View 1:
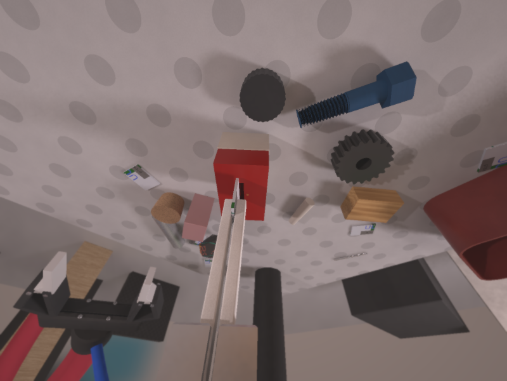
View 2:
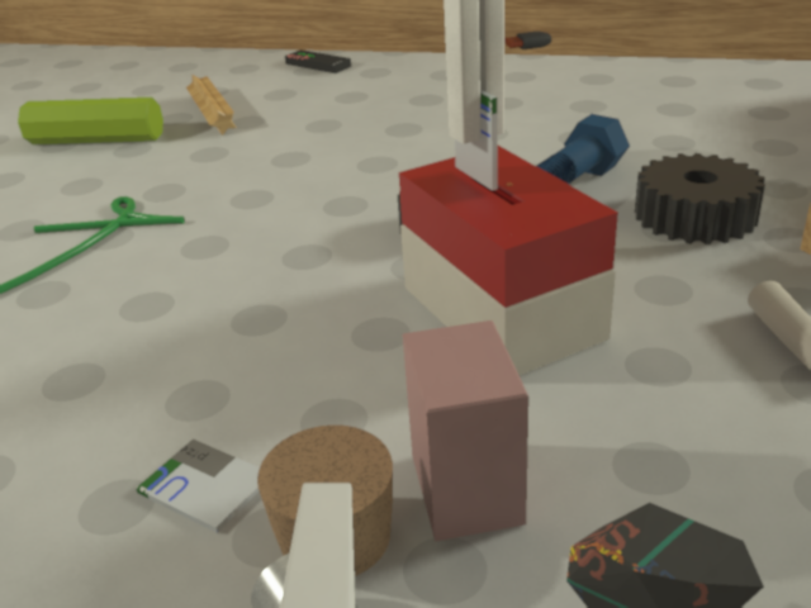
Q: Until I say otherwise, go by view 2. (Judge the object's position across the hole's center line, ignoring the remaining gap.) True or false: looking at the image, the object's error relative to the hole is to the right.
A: False

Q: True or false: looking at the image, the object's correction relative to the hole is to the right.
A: True

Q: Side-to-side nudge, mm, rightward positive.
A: 6.8 mm

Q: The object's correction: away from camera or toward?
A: Toward the camera.
